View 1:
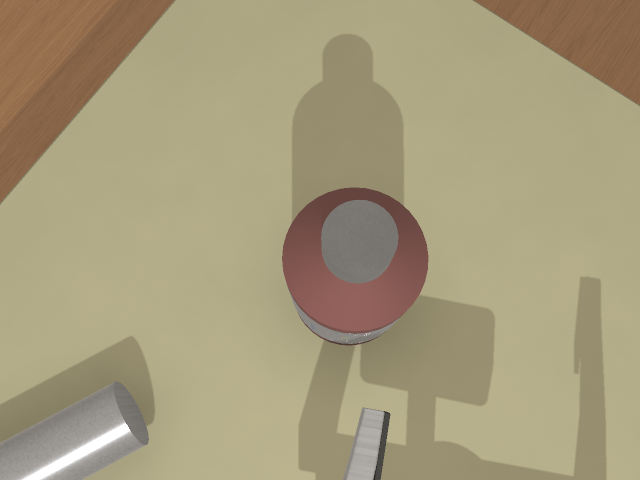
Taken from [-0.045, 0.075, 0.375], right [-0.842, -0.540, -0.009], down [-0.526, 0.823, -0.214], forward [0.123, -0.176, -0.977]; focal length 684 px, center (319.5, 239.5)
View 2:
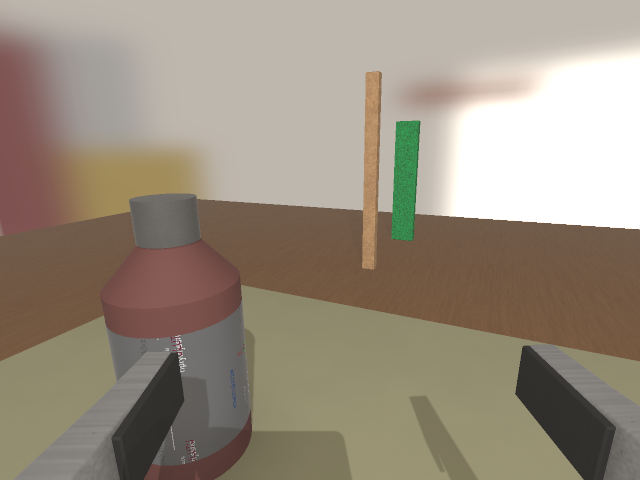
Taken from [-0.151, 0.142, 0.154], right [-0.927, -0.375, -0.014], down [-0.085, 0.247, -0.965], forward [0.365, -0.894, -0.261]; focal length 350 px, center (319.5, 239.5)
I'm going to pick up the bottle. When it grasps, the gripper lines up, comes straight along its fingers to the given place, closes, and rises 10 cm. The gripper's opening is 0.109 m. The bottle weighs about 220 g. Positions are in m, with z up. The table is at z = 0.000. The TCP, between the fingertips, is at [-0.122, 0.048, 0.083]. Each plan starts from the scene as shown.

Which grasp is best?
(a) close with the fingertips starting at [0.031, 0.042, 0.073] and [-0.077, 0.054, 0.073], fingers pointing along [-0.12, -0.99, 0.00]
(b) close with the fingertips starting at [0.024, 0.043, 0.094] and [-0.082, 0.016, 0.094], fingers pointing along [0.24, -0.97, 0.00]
(b)

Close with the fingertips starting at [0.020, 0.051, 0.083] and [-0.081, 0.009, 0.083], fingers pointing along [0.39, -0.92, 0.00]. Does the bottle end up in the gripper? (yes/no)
yes

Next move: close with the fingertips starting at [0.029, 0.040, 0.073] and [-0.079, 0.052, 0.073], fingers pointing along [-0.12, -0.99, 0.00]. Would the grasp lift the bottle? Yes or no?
No

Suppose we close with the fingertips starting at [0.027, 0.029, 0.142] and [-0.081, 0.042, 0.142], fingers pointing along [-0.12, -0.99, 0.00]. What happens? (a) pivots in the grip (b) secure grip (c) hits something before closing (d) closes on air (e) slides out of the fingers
d

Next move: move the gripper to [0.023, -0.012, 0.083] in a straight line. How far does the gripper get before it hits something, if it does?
About 0.043 m
